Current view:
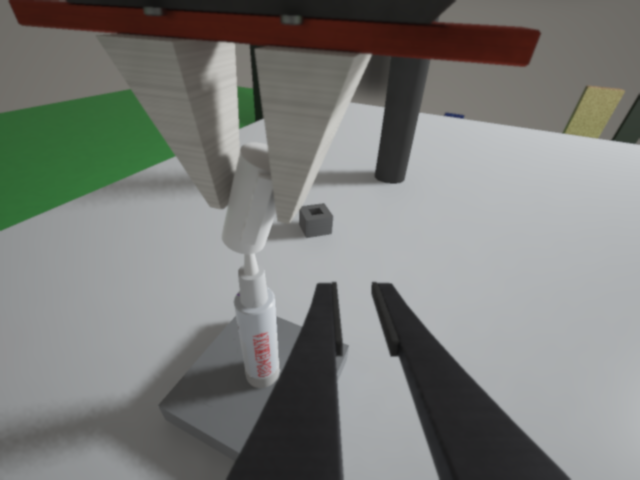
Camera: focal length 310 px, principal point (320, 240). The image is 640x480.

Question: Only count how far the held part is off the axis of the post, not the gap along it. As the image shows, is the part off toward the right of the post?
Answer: No
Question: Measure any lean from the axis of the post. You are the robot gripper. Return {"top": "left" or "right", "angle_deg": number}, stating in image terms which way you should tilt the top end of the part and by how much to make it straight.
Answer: {"top": "left", "angle_deg": 16}
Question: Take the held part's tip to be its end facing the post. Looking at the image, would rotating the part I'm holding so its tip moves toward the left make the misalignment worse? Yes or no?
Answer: Yes
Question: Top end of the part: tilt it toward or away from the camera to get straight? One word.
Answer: away
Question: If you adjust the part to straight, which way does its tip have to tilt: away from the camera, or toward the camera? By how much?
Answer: Toward the camera, 9 degrees
